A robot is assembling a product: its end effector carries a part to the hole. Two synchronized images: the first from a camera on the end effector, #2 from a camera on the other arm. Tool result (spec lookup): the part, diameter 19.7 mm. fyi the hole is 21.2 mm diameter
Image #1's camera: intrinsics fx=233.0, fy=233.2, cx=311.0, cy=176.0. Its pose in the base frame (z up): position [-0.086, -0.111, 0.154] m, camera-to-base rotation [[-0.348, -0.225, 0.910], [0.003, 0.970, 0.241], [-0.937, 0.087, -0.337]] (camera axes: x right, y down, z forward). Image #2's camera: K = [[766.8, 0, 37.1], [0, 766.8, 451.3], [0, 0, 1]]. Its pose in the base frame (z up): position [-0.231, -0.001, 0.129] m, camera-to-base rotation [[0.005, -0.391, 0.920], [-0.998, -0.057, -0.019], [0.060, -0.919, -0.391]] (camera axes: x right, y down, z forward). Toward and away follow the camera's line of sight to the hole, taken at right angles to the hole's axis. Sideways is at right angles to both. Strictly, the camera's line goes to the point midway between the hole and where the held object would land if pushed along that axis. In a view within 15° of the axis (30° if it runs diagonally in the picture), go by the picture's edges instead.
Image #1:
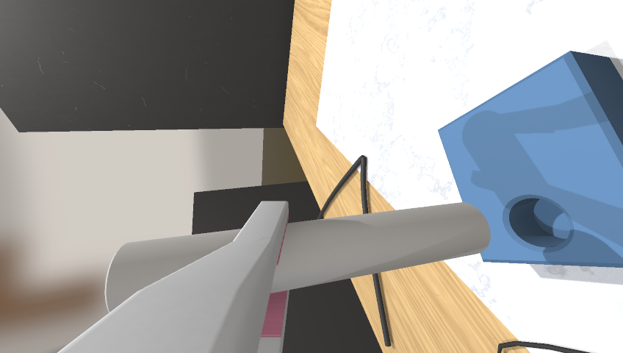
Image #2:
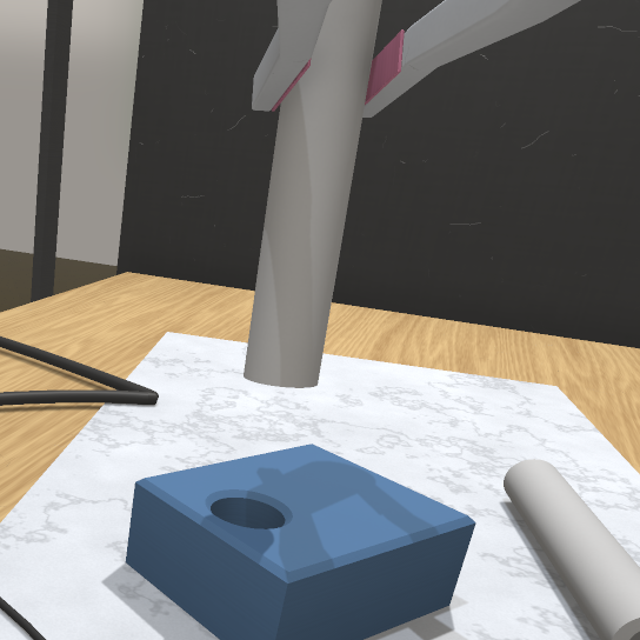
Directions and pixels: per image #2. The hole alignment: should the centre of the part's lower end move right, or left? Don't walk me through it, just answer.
Left
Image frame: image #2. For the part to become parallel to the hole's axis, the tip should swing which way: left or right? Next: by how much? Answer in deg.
2 degrees left
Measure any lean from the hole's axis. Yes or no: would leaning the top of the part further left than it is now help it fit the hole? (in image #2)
no
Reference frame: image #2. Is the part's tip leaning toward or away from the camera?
It's leaning toward the camera.
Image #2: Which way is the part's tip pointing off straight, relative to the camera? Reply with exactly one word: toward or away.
toward
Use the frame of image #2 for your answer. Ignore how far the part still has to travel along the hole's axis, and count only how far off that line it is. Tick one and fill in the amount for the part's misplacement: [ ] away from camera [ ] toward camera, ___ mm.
Away from camera, 3.9 mm
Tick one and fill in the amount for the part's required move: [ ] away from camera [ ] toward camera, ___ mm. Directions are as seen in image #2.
Toward camera, 3.9 mm
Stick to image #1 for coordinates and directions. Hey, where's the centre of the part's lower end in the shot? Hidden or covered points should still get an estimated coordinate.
(465, 227)
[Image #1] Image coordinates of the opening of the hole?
(534, 223)
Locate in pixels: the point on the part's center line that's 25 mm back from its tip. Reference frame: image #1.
(409, 236)
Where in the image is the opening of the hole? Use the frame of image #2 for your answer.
(248, 508)
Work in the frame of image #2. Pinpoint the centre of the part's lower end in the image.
(280, 379)
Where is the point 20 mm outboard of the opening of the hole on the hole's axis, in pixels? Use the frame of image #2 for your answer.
(260, 444)
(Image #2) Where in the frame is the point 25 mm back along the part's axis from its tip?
(294, 287)
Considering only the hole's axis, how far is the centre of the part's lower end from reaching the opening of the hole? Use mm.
38.1 mm
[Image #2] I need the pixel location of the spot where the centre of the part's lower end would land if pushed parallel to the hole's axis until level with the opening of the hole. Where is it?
(256, 504)
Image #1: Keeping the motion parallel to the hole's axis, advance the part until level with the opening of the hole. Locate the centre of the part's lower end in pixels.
(527, 213)
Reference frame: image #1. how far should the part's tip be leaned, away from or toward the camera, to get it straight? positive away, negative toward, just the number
+5°
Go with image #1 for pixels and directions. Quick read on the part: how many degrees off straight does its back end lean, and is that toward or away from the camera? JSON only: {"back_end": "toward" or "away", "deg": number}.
{"back_end": "away", "deg": 5}
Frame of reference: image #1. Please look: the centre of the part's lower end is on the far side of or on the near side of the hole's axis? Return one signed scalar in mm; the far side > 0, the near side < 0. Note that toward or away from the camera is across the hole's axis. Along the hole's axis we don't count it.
0.6
